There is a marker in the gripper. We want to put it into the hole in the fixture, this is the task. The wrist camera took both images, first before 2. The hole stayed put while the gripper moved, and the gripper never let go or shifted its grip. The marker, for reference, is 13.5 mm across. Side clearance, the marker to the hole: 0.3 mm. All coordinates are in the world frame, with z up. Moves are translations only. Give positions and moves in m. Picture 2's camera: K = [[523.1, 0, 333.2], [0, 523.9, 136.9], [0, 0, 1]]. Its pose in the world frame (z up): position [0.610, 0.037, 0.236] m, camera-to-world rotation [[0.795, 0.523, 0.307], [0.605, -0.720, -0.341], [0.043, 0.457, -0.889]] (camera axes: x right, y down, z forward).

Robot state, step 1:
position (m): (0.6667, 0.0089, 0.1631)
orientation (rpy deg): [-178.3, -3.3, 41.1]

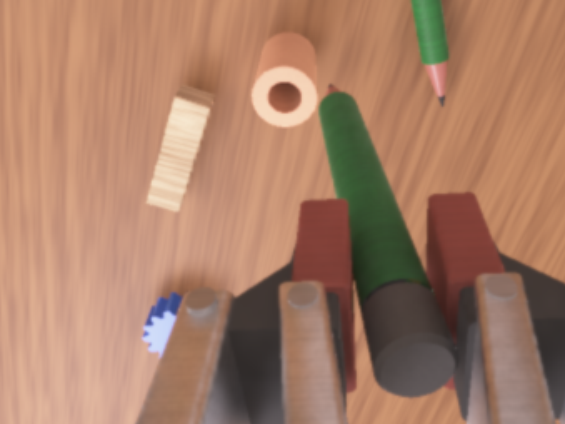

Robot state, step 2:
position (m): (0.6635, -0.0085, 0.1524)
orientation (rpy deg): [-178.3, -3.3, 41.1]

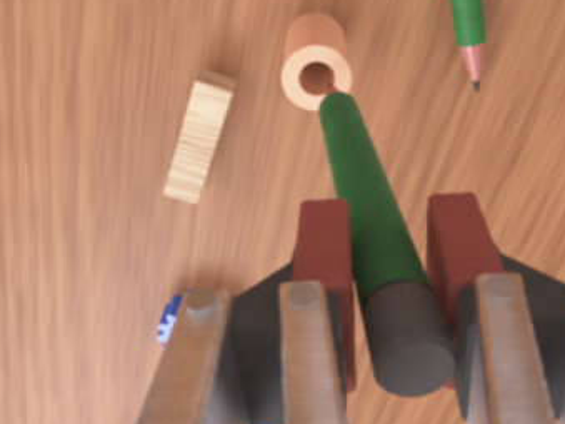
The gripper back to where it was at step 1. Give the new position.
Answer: (0.6667, 0.0089, 0.1631)

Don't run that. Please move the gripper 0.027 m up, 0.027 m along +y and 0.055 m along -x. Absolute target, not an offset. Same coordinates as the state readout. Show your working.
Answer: Now at (0.6635, -0.0085, 0.1524)
Move by (-0.0550, 0.0270, 0.0270)
x: 0.6635 - 0.0550 = 0.6085
y: -0.0085 + 0.0270 = 0.0185
z: 0.1524 + 0.0270 = 0.1794
So: (0.6085, 0.0185, 0.1794)
